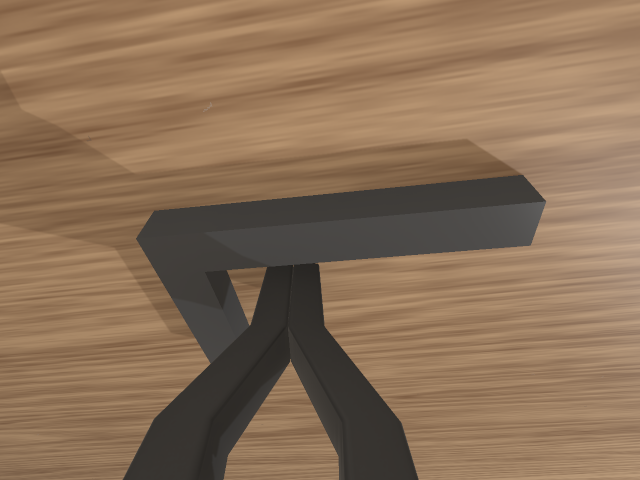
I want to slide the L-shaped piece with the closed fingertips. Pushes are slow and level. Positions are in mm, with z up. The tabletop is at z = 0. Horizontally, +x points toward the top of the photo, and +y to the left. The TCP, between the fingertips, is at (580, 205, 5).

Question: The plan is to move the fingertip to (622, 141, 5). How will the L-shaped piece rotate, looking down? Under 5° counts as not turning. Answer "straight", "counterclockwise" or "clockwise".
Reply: counterclockwise

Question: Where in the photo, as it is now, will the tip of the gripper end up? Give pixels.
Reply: (502, 188)

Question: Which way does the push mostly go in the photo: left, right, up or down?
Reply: right

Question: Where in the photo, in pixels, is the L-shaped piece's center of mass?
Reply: (286, 262)

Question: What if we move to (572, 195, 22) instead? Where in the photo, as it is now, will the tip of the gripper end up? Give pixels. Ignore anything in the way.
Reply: (319, 336)

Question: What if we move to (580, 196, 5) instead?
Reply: (317, 284)

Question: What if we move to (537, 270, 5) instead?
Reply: (157, 348)

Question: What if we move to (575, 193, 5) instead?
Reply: (327, 293)
